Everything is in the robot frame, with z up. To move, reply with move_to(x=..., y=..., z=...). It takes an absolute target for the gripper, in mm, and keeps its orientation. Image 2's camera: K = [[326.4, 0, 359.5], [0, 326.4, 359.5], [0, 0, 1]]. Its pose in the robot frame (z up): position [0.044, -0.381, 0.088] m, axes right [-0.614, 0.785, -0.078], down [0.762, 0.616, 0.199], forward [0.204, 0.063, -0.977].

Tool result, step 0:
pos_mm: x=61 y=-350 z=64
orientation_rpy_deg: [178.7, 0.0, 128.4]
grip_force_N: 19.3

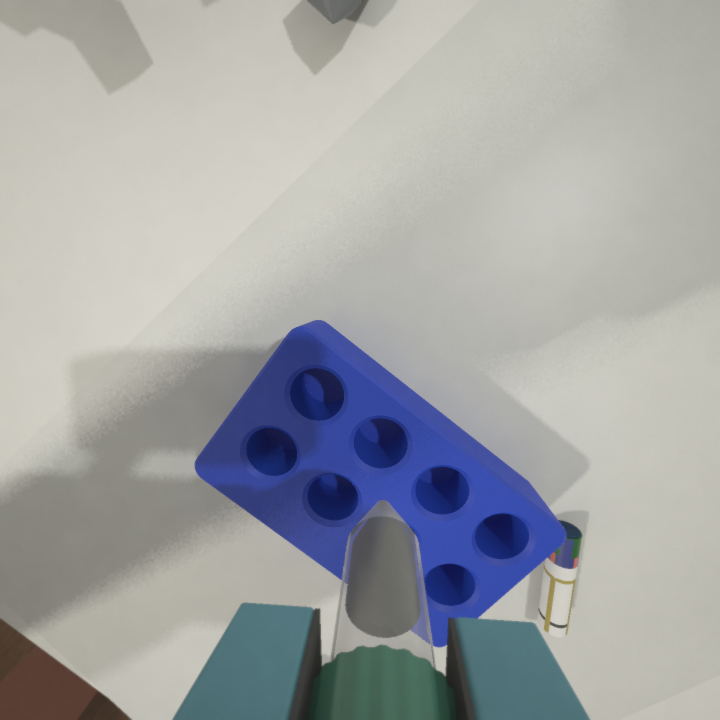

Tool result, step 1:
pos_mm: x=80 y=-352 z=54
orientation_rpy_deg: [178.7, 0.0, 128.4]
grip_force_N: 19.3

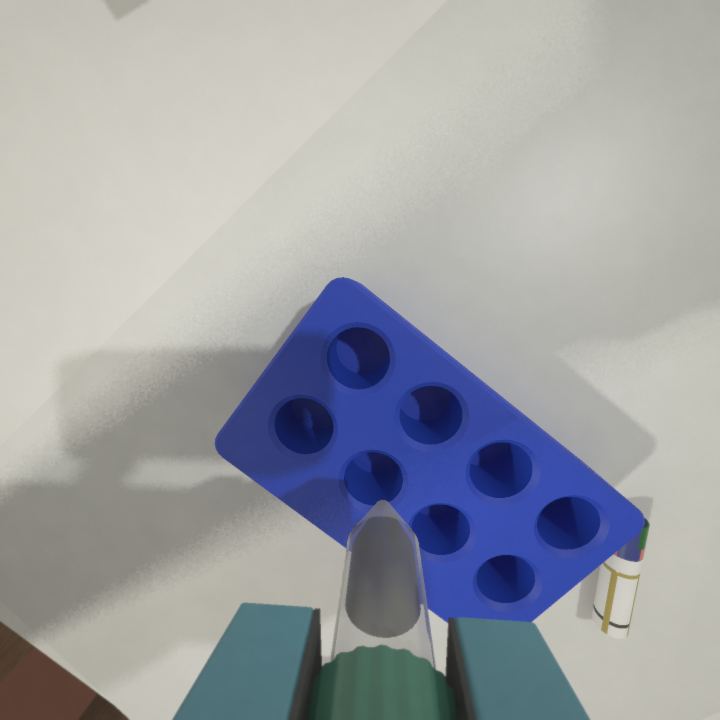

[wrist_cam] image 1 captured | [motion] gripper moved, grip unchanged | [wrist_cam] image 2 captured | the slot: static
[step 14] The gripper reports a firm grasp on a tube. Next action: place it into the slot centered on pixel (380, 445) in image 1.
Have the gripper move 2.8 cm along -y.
move_to(x=80, y=-380, z=54)

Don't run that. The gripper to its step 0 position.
move_to(x=61, y=-350, z=64)

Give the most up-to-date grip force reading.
19.3 N
